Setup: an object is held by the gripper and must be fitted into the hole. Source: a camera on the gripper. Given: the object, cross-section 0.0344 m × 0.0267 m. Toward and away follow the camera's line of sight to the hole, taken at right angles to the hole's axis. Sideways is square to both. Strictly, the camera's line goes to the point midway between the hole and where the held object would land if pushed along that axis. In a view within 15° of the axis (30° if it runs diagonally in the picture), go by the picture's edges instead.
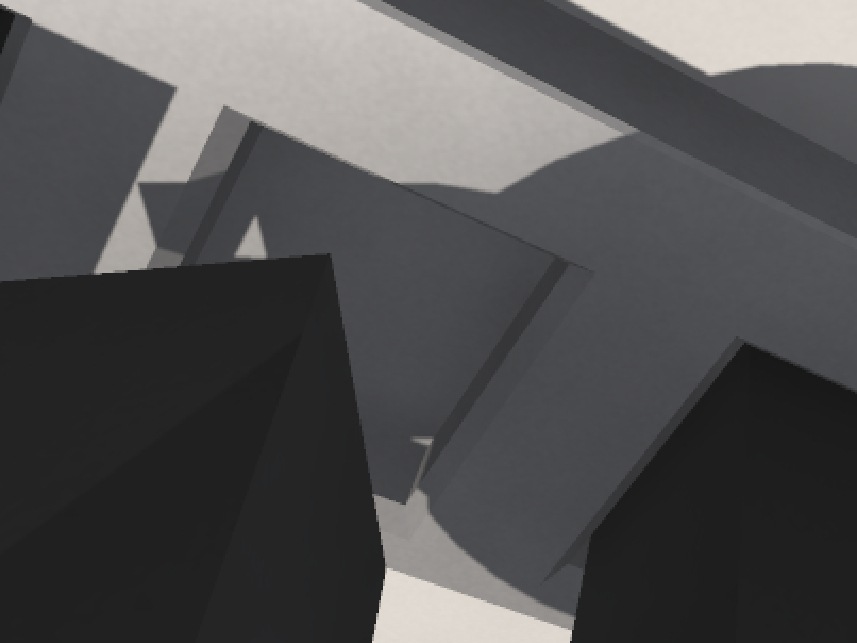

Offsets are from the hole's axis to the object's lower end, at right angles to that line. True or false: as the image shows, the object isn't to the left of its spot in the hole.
False
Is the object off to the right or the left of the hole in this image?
The left
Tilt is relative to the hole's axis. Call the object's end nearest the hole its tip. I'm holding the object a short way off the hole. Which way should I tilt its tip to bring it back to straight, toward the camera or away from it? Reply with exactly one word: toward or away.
toward
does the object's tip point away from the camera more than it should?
yes
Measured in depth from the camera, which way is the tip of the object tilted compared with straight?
Away from the camera
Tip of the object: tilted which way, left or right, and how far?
8° to the left
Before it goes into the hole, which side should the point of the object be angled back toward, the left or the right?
It should be angled back toward the right.
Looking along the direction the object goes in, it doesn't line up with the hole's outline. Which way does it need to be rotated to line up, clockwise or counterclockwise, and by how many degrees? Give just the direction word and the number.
clockwise 30
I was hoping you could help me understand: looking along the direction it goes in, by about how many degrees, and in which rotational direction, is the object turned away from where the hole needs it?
30° counterclockwise
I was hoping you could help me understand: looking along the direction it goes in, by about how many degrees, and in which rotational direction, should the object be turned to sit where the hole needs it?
30° clockwise
